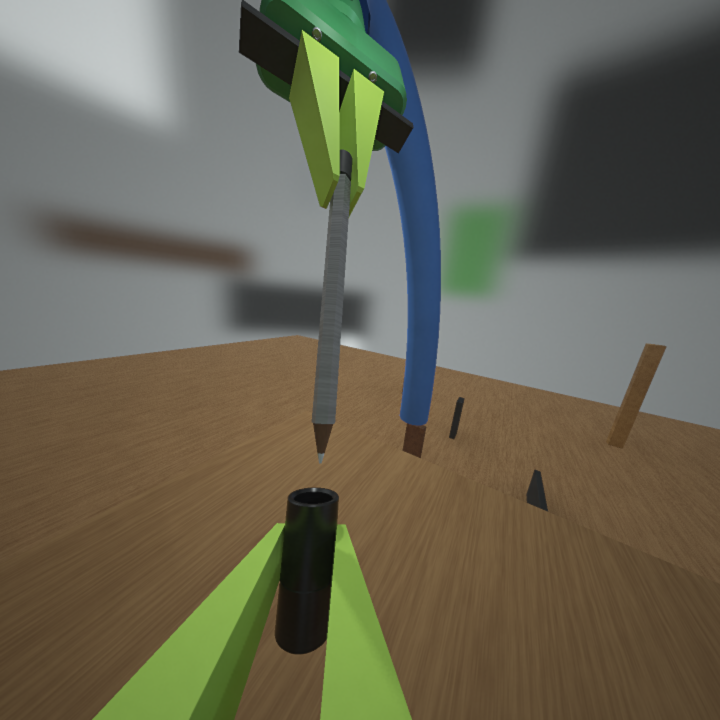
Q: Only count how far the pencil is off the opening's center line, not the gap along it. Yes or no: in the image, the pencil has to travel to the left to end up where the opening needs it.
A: Yes
